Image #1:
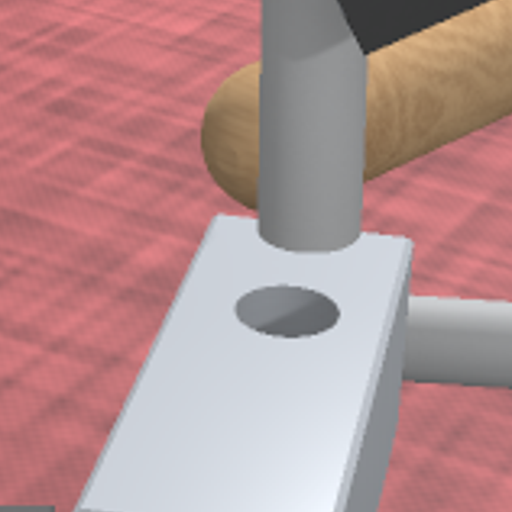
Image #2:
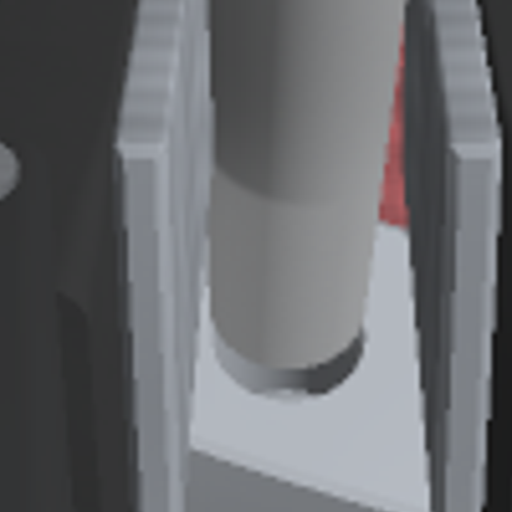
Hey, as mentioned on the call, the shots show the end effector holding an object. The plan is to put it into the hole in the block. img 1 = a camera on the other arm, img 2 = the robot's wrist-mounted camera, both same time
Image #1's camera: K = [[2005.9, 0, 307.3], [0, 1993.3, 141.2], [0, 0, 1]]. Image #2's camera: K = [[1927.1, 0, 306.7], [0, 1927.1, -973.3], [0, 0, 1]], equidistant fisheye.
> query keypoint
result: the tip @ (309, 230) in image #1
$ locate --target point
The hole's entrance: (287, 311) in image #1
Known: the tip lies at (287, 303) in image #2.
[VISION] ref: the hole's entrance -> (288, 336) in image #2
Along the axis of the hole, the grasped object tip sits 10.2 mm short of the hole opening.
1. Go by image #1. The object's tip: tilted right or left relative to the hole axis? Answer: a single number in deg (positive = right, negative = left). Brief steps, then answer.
Tip at (309, 230)
20 mm back along its center line: (314, 59)
If it were straight, that would be at (320, 61)
The difference has a component of 6.3 px left
At about 9.56 px/mm, that's 6.3 / 9.56 = 0.7 mm
Its back end leans asin(0.7 / 20) = 2° that way, so its tip points right
Final answer: 2
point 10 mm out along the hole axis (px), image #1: (292, 231)
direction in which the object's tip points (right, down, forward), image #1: [-0.02, 0.91, 0.40]
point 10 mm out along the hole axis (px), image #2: (290, 282)
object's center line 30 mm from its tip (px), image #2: (301, 88)
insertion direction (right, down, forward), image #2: [-0.02, 0.89, 0.45]
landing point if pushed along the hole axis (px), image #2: (286, 356)
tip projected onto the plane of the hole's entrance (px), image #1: (304, 311)

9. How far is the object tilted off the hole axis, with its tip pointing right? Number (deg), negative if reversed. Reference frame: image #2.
-1
